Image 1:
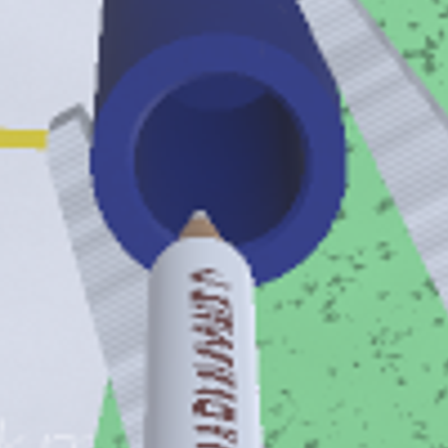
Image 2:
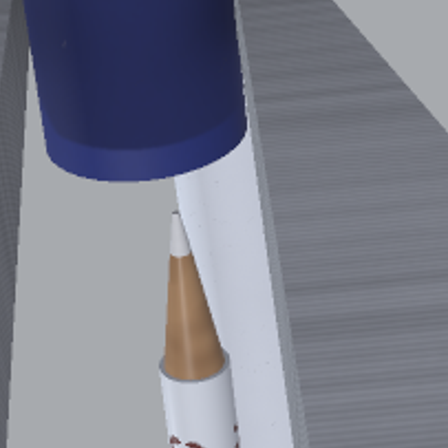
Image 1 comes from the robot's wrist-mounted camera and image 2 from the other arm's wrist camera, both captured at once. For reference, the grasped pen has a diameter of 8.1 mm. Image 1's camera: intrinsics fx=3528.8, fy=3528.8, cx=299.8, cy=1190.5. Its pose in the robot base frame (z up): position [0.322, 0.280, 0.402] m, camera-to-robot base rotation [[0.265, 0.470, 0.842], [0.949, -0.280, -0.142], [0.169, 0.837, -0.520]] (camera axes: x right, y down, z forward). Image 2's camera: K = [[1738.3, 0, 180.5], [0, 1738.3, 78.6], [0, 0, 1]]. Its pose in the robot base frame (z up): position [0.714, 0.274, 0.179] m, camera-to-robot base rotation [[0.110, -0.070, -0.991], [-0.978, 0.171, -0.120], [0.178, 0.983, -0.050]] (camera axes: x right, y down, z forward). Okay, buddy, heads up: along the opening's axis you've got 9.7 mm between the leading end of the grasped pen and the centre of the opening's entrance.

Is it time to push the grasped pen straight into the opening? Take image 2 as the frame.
Yes. It's lined up and straight, so push it straight in.
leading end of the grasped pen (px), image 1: [199, 214]
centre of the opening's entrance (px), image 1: [219, 165]
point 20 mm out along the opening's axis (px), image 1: [221, 236]
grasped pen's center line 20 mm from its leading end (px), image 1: [200, 290]
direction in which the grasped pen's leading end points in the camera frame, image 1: [-0.03, -0.53, 0.85]
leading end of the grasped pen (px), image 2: [175, 212]
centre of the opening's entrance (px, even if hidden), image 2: [146, 133]
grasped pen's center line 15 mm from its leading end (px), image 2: [190, 328]
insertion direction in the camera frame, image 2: [-0.11, -0.91, -0.41]
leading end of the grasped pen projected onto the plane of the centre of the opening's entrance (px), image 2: [166, 133]
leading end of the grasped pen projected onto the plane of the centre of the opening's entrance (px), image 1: [199, 180]
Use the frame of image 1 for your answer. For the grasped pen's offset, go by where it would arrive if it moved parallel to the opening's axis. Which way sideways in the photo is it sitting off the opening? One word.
left
